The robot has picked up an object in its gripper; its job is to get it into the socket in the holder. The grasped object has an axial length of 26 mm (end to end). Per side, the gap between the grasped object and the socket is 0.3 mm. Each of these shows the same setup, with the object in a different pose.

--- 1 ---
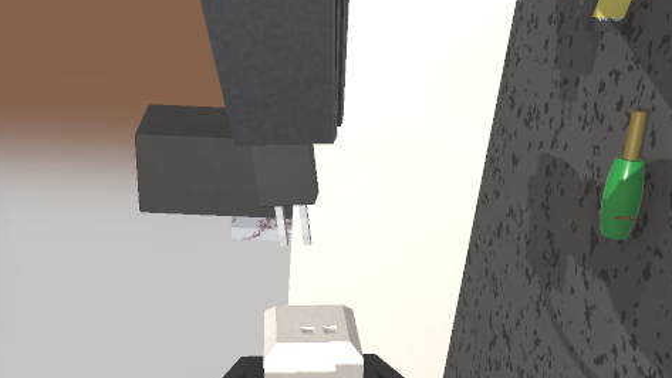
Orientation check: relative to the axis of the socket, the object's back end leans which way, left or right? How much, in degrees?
left, 7°

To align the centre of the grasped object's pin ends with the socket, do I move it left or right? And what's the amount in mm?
right, 3.5 mm
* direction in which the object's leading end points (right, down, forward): [0.13, 0.92, 0.37]
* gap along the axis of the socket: 16.1 mm

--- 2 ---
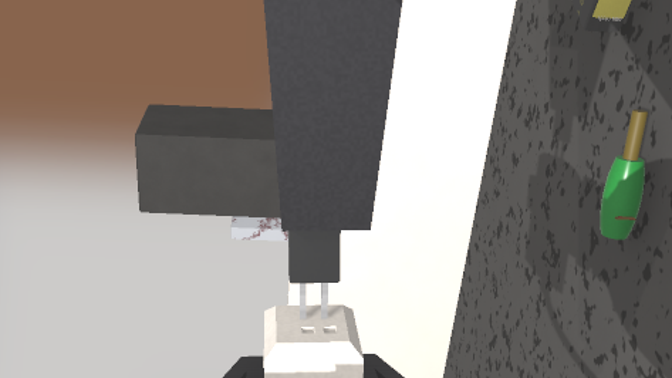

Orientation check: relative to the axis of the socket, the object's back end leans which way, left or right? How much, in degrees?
0°

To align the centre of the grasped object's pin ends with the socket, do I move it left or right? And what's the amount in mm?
right, 0.9 mm
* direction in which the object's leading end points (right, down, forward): [0.01, 0.95, 0.31]
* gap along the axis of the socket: 0.2 mm

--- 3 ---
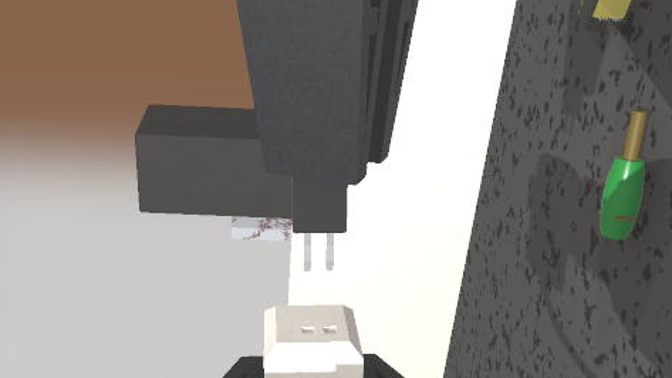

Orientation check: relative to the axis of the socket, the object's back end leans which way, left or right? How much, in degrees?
0°

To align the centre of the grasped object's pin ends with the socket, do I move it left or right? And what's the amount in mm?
right, 0.2 mm
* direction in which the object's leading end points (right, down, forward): [0.01, 0.93, 0.37]
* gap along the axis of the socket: 10.6 mm

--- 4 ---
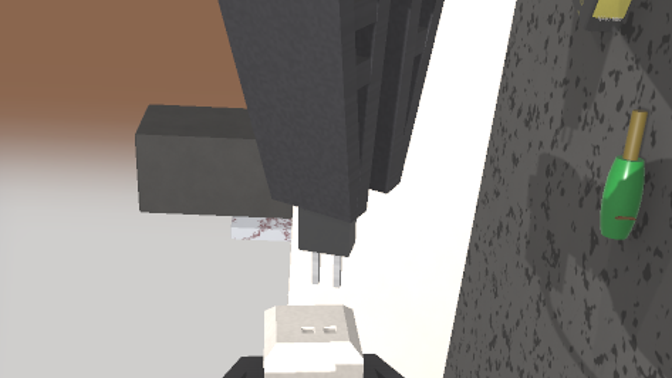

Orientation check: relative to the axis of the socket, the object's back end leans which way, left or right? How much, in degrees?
0°

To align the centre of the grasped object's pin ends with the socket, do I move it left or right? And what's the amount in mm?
left, 1.1 mm
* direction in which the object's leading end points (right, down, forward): [0.01, 0.87, 0.50]
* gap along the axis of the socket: 6.6 mm
